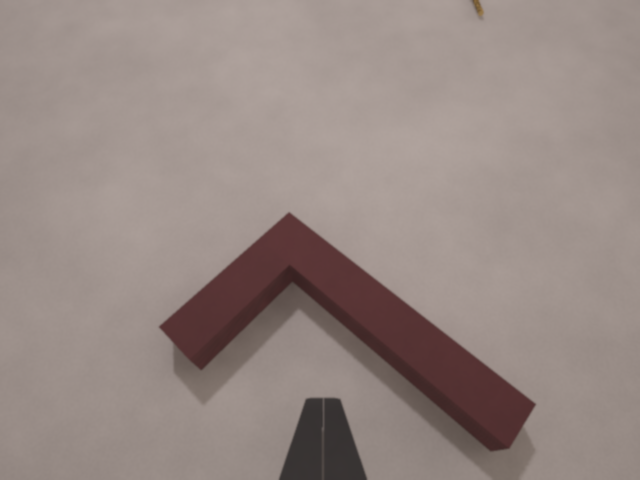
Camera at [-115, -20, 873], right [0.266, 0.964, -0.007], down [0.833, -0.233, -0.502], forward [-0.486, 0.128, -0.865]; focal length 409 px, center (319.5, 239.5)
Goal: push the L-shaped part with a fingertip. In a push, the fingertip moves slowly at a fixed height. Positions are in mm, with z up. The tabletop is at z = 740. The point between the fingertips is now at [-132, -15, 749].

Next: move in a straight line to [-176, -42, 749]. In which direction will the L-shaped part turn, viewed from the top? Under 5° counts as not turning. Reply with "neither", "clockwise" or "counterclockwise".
clockwise
